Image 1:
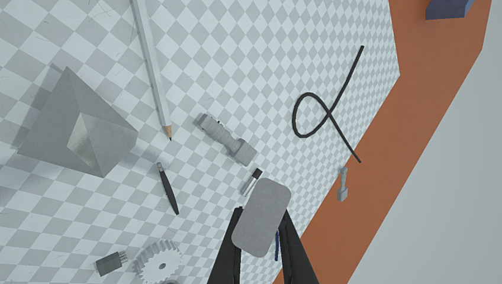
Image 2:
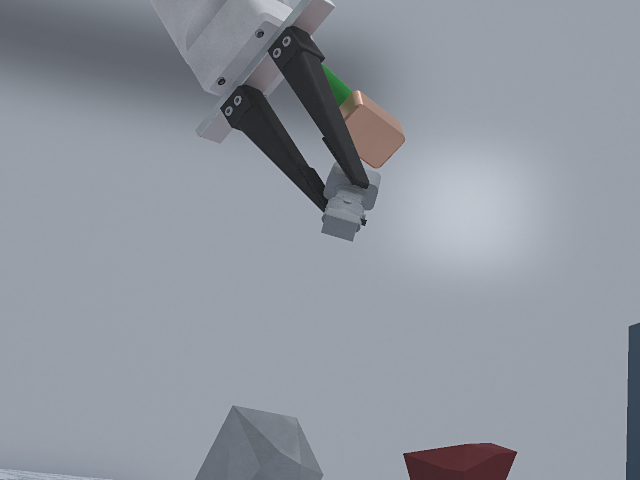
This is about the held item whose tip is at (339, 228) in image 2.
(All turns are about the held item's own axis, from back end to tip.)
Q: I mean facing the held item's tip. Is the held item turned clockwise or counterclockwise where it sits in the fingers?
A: Counterclockwise
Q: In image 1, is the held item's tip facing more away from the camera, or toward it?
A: Away
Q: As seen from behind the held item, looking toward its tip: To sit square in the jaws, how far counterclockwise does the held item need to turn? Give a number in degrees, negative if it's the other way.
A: 25.9
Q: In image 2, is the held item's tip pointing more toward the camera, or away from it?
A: Toward
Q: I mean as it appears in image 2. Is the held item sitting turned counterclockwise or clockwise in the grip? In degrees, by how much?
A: Counterclockwise, 25.9 deg
